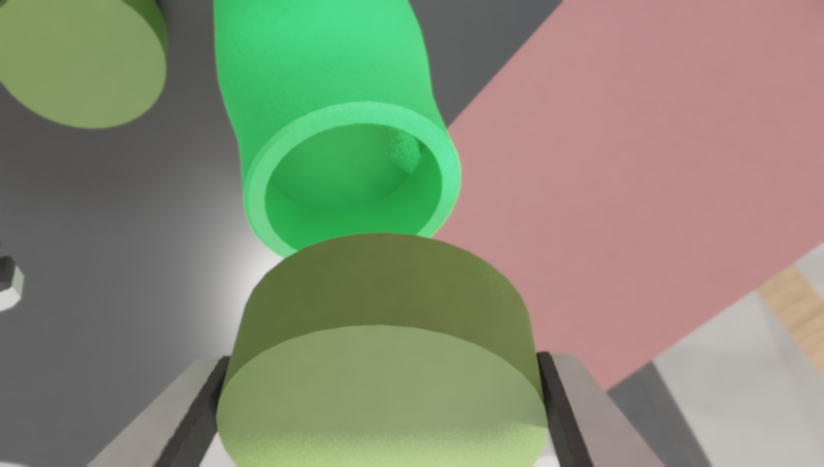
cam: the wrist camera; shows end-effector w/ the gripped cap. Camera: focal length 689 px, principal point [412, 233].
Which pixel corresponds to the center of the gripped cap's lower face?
[387, 341]
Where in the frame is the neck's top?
[355, 198]
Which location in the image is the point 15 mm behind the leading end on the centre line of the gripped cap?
[382, 426]
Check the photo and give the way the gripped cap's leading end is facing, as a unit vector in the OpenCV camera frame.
[0.01, -0.64, 0.77]
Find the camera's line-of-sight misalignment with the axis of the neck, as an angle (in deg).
42°
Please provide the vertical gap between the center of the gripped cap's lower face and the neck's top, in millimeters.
29 mm
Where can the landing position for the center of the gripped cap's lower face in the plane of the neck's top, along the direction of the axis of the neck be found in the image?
[356, 216]
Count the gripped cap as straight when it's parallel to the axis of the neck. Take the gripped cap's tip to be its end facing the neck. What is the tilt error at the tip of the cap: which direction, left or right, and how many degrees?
Right, 12°
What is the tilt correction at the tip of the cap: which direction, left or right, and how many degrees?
Left, 12°
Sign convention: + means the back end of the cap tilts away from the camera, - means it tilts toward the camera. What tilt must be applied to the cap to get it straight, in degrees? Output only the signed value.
+6
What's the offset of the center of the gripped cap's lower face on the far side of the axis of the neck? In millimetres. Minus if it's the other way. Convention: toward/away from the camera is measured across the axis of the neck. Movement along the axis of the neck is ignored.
+4
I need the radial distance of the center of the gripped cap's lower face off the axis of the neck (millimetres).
4 mm
